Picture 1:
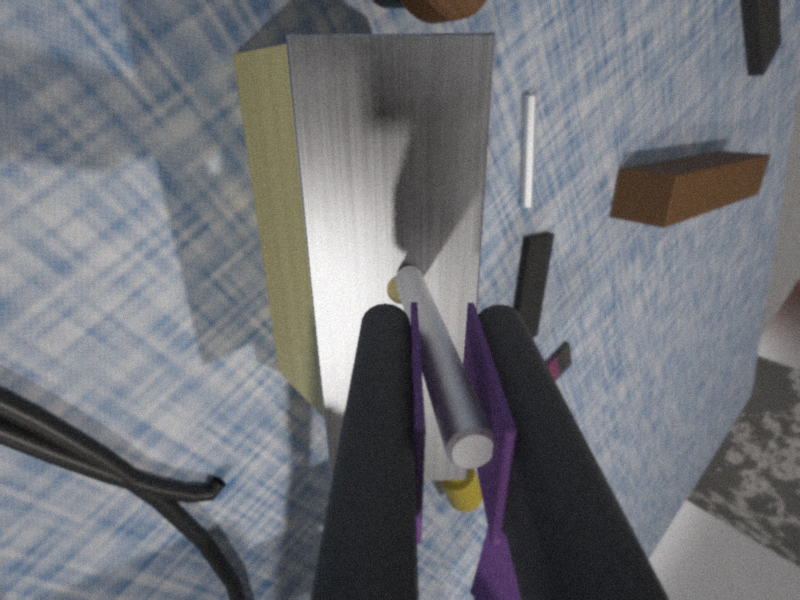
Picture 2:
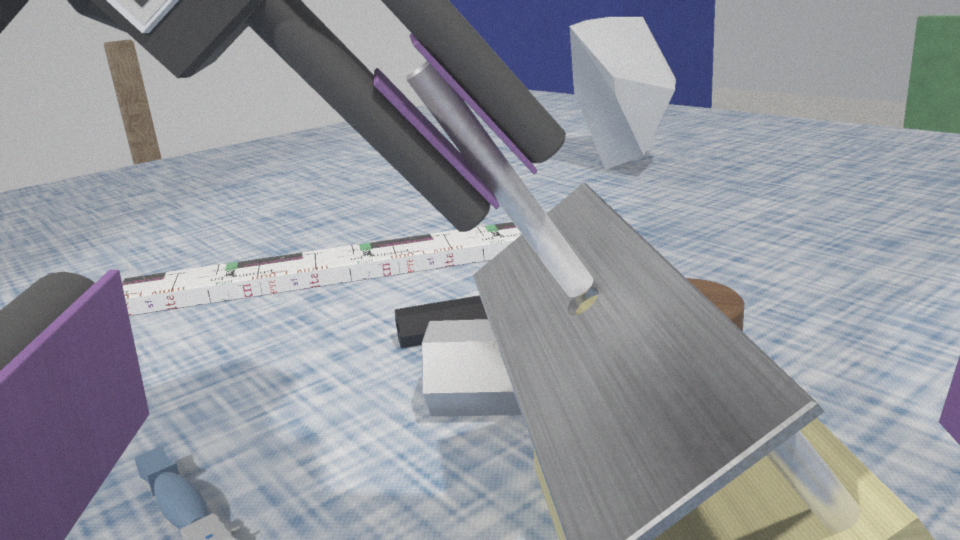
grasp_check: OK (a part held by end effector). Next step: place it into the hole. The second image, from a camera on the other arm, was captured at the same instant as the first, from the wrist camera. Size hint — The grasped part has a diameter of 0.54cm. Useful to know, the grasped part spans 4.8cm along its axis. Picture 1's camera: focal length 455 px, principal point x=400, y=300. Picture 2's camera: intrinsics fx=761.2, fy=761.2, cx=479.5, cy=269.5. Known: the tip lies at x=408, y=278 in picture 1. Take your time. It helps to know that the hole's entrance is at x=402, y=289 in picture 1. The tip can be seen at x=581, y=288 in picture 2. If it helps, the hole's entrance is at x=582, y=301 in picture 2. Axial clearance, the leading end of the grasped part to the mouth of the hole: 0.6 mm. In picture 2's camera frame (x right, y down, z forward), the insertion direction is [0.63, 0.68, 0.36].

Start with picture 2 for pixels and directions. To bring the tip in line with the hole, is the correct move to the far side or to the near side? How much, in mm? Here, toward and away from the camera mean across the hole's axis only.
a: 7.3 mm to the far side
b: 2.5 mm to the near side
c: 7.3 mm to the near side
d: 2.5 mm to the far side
b

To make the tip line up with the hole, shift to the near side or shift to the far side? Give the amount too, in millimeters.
Near side, 2.5 mm

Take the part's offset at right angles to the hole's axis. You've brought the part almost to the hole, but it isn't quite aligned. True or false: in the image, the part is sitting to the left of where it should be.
False

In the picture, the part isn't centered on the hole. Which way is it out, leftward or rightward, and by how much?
Rightward, 1.3 mm
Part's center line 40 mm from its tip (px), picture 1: x=455, y=404
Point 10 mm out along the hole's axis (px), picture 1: x=405, y=311
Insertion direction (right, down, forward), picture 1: [-0.05, -0.41, 0.91]
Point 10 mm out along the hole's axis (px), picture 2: x=548, y=261
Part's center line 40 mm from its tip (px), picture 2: x=447, y=106
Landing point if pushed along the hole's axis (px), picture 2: x=583, y=291
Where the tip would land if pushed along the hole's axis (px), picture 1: x=408, y=276
